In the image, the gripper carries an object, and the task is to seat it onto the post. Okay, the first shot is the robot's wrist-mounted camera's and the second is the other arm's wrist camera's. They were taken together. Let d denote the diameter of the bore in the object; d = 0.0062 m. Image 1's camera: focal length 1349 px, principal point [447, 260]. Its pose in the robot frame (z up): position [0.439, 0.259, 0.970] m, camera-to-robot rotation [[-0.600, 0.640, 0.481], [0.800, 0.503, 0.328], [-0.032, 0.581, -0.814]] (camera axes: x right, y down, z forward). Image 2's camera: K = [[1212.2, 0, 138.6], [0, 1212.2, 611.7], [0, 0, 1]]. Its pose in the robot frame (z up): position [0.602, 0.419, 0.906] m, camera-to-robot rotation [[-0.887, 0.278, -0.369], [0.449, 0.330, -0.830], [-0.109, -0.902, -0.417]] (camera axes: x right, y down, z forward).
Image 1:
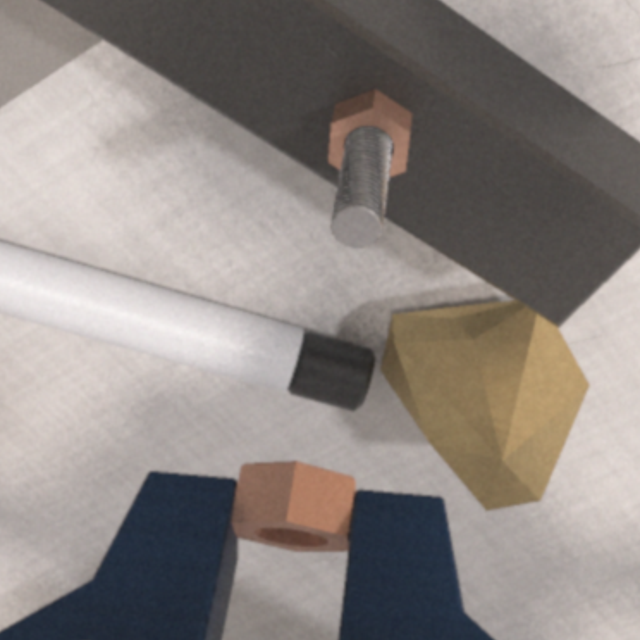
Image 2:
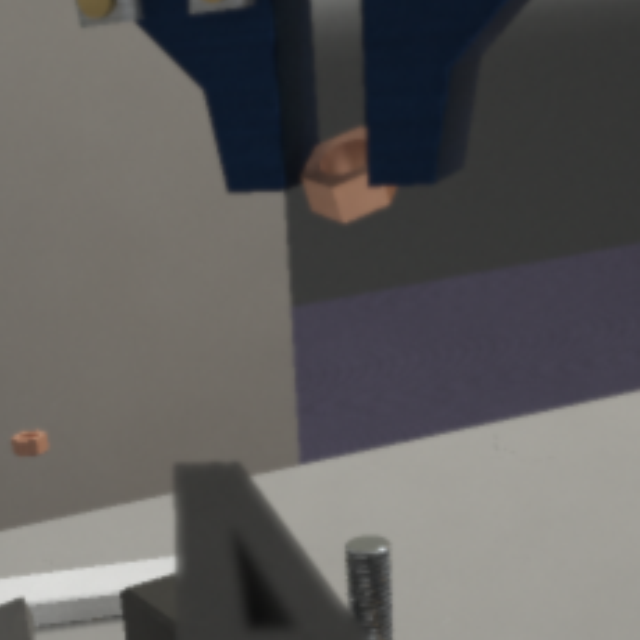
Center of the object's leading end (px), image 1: [300, 478]
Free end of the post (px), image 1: [356, 228]
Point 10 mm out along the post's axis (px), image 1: [348, 281]
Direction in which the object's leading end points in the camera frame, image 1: [0.11, -0.90, 0.42]
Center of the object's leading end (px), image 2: [357, 193]
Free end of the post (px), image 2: [367, 543]
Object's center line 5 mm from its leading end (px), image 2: [346, 157]
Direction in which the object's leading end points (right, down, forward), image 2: [0.38, 0.58, 0.72]
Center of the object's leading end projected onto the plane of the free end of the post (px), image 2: [368, 533]
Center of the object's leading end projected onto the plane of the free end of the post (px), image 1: [347, 202]

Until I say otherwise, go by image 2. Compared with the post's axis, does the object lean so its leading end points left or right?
Right

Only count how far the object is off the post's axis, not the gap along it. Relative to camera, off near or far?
Far

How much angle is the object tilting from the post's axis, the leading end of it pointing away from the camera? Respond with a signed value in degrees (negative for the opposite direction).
27

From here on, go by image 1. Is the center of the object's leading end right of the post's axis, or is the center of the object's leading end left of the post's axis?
Left
